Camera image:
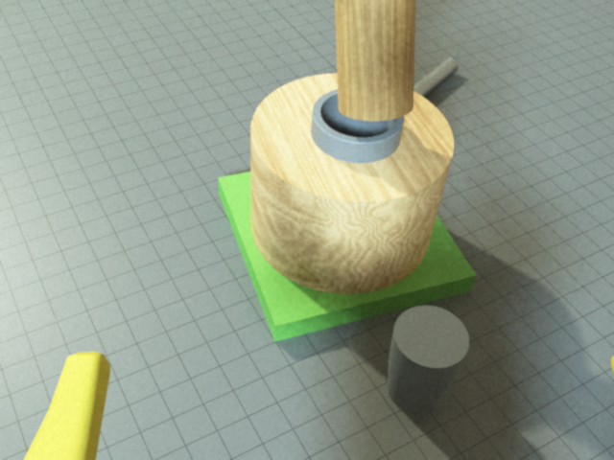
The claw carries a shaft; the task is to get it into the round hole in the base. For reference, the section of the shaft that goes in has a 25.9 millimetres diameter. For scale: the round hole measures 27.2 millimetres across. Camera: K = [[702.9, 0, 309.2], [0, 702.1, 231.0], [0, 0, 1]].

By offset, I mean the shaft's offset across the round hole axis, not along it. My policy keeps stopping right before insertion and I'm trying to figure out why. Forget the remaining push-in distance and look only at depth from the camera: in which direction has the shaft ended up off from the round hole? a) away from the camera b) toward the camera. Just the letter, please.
b
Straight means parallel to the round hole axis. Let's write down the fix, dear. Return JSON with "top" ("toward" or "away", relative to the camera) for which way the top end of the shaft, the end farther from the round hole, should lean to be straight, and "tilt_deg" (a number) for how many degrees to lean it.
{"top": "toward", "tilt_deg": 15}
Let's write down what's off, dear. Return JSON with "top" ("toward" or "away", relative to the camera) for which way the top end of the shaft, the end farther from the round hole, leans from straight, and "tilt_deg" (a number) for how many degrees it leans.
{"top": "away", "tilt_deg": 15}
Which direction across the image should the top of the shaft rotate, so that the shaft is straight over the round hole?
Right
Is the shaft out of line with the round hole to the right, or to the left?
right
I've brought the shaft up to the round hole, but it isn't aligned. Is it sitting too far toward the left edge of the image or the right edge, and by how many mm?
The right edge, 5.7 mm
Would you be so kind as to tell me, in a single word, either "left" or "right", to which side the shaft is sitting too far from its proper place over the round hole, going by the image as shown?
right
